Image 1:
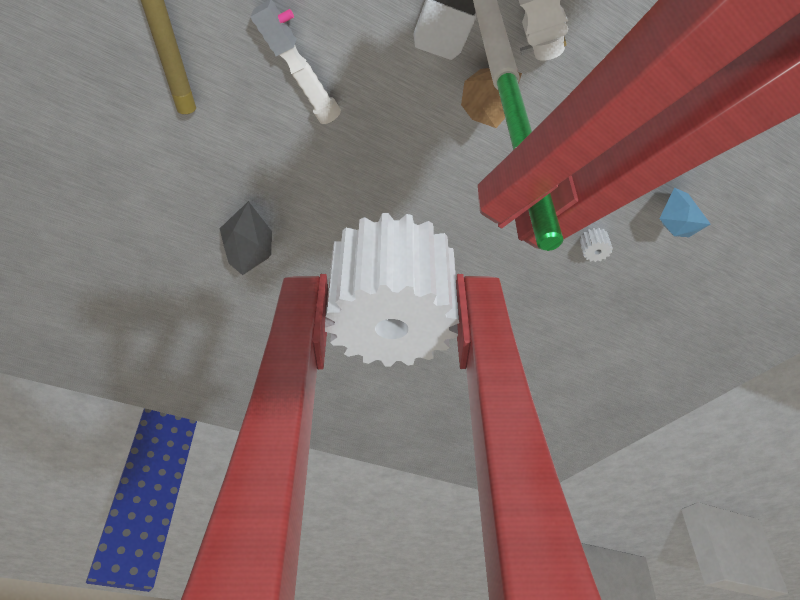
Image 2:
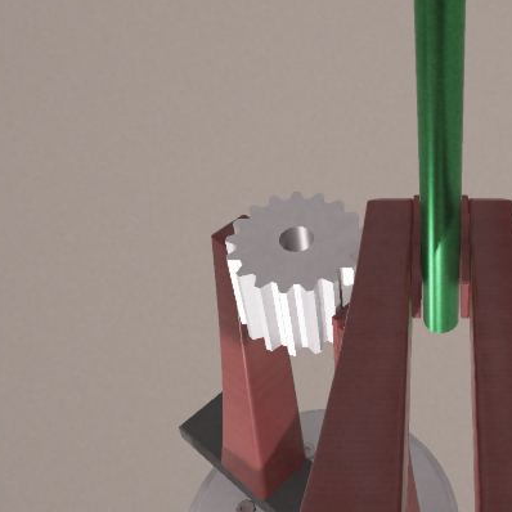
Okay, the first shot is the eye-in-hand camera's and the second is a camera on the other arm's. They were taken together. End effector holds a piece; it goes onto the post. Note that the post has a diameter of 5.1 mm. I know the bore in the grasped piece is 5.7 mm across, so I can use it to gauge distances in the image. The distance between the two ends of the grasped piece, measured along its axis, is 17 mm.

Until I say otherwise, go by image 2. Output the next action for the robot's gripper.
Tilt the piece's tail end 3° right, pivoting on its leading end. Shift the piece 20.6 mm right and 22.7 mm closer to the camera. Then push it straight on.
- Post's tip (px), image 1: (550, 243)
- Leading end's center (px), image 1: (392, 258)
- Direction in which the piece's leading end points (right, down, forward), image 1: [0.00, -0.77, 0.64]
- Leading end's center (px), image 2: (296, 239)
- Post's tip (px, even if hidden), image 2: (441, 320)
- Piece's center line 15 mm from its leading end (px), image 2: (304, 296)
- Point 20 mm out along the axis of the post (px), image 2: (441, 396)
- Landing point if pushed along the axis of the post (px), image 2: (294, 226)
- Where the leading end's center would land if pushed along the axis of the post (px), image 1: (392, 247)
